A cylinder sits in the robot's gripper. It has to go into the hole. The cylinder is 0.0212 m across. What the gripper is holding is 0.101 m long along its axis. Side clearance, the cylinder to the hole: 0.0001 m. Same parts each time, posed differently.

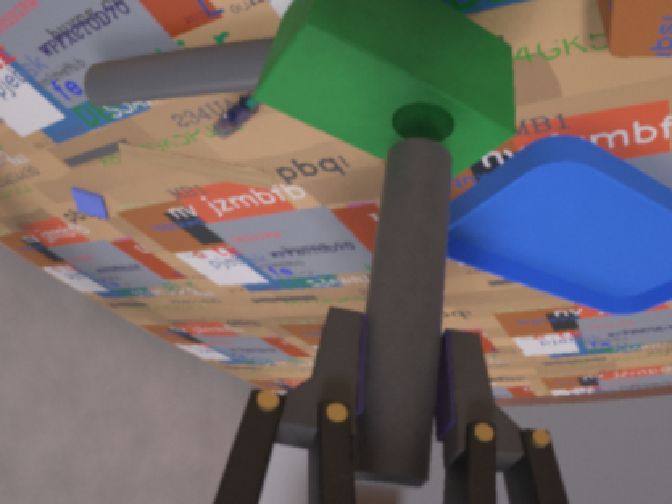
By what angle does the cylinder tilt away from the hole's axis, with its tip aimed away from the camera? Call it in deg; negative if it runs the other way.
0
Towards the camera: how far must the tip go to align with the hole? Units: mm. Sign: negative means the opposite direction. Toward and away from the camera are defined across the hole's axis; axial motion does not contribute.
0.0
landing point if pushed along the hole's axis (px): [423, 124]

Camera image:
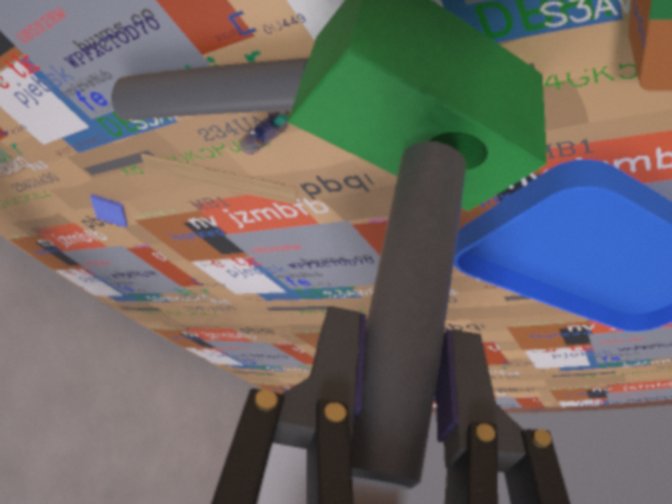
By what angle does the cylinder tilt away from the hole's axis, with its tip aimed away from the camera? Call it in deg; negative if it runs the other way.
+1
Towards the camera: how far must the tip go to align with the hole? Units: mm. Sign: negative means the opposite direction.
-6.2
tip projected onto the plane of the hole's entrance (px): [436, 138]

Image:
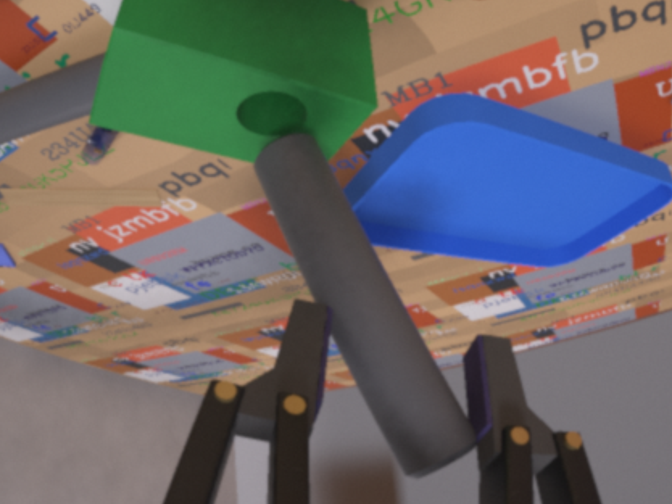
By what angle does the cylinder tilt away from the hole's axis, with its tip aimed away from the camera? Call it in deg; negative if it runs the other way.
-1
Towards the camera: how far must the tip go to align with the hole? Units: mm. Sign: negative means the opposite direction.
+9.2
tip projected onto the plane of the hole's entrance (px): [283, 133]

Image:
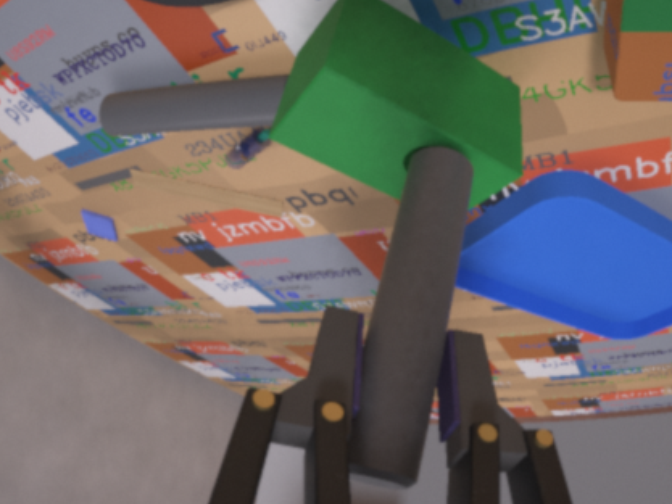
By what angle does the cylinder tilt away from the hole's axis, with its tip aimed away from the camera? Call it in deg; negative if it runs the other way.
+2
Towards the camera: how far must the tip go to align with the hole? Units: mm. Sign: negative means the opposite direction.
-9.5
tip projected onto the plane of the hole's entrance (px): [443, 148]

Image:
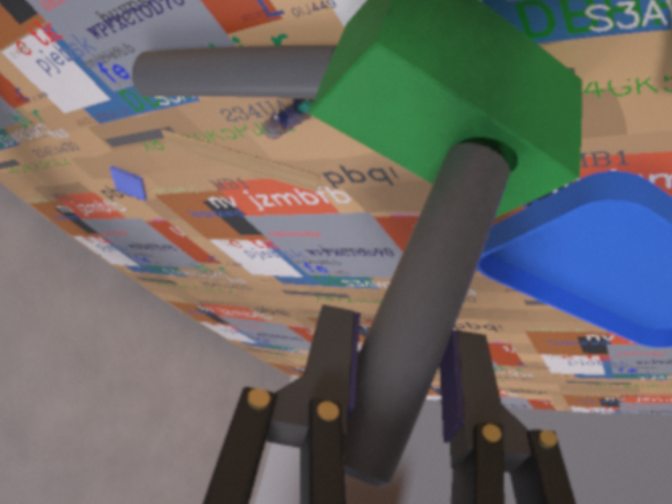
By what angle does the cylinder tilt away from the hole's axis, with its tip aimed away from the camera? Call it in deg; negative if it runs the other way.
-2
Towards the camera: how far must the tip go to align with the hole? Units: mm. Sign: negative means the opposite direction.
-1.8
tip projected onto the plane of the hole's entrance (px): [480, 153]

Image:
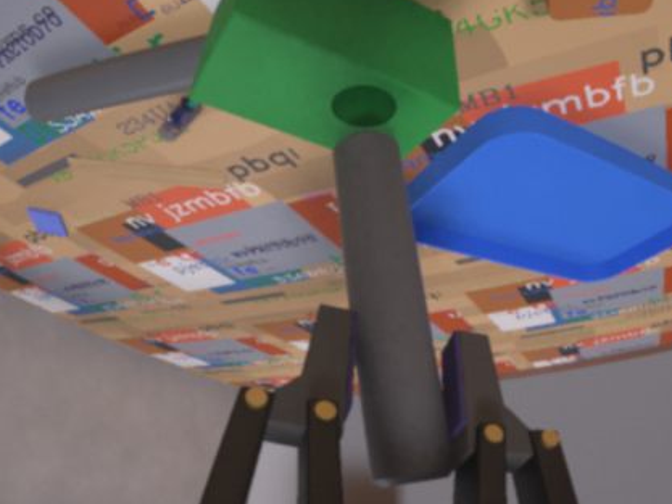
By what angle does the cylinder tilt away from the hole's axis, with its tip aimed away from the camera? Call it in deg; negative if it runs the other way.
-1
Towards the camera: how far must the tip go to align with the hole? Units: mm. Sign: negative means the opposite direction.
+3.2
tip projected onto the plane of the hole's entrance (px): [366, 113]

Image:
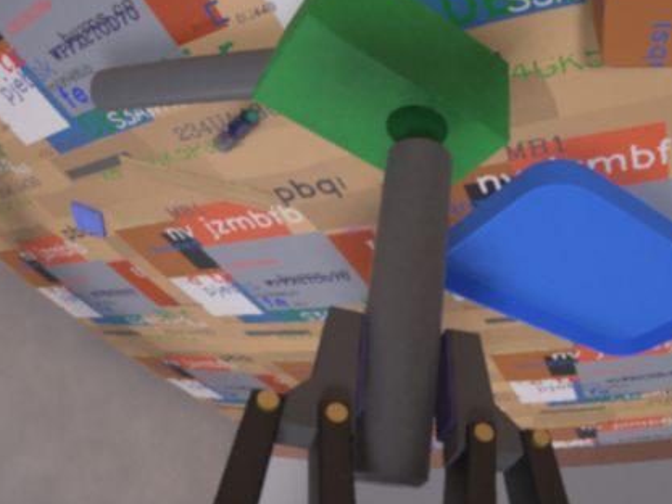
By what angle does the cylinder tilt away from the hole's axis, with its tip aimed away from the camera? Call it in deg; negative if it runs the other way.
-6
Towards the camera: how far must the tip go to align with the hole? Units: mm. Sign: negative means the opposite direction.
-1.0
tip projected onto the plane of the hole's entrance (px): [424, 127]

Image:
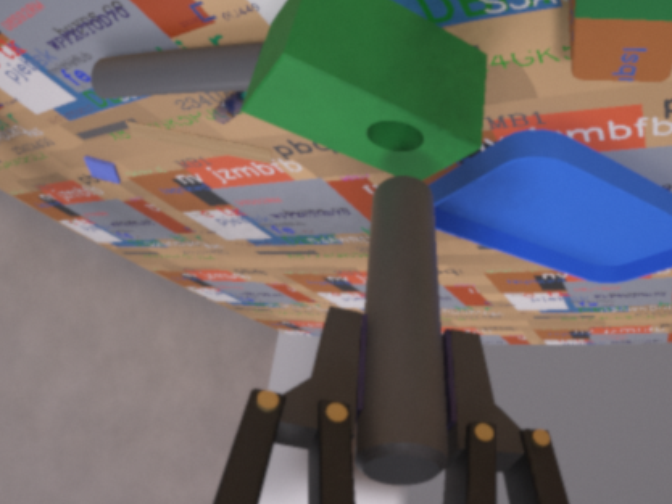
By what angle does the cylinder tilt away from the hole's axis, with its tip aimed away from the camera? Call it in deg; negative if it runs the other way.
+28
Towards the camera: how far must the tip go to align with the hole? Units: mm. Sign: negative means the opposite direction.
+0.9
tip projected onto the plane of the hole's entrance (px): [411, 140]
